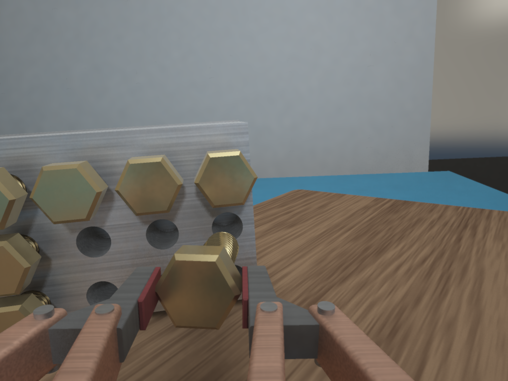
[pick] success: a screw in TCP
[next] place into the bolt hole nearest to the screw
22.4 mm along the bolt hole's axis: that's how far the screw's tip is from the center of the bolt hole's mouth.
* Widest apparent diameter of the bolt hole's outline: 31 px
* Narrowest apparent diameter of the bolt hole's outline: 29 px
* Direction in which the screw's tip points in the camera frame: [0.06, -0.12, 0.99]
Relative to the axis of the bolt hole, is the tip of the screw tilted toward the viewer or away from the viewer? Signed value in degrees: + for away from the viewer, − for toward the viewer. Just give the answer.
8.3
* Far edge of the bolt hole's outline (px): (230, 241)
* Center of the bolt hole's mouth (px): (227, 227)
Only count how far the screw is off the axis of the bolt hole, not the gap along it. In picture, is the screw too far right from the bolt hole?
No
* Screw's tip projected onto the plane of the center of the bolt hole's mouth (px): (219, 231)
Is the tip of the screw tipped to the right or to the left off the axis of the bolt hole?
Right
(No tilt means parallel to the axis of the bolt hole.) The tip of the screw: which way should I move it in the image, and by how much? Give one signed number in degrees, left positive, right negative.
11.9°
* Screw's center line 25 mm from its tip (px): (212, 265)
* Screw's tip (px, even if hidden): (222, 247)
